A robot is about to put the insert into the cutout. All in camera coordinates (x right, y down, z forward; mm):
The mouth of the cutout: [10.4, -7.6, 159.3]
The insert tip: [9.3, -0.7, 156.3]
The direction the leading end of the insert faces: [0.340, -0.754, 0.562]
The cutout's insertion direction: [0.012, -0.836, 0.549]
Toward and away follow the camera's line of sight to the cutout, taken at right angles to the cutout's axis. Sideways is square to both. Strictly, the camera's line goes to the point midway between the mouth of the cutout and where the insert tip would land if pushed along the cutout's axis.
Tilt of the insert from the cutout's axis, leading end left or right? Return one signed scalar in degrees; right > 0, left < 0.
19

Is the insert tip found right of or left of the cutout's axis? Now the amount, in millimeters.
left, 1.0 mm

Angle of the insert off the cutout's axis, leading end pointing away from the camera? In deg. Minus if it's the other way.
5

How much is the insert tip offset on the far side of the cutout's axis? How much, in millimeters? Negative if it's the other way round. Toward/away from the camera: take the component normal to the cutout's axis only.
1.2
